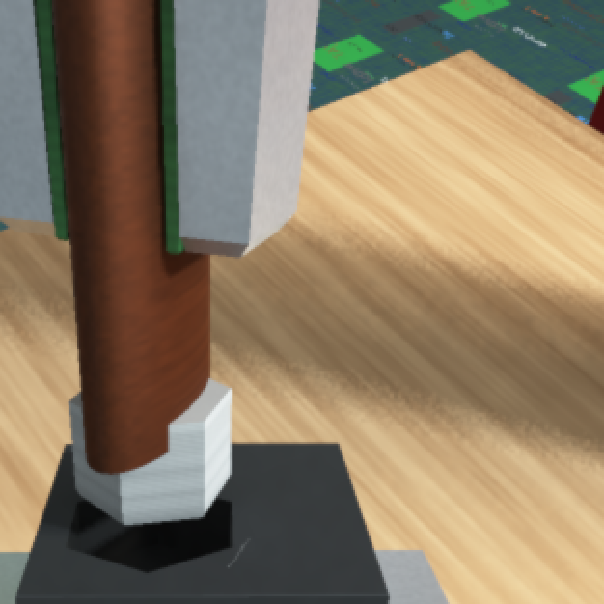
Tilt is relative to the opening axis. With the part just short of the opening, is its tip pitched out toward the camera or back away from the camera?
Back away from the camera
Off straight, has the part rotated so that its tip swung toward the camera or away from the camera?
Away from the camera
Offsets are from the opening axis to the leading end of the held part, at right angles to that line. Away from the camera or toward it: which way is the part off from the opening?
away
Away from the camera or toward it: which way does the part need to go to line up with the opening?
toward
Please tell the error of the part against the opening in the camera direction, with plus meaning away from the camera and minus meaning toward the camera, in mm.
+4.3 mm
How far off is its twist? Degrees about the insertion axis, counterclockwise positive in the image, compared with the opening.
-20
